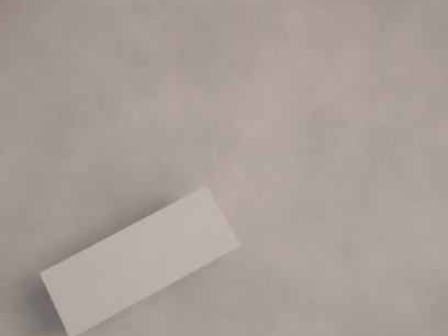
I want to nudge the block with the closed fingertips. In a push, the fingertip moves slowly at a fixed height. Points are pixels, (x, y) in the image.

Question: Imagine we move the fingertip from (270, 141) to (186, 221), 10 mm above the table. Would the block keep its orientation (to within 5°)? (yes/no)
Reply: yes
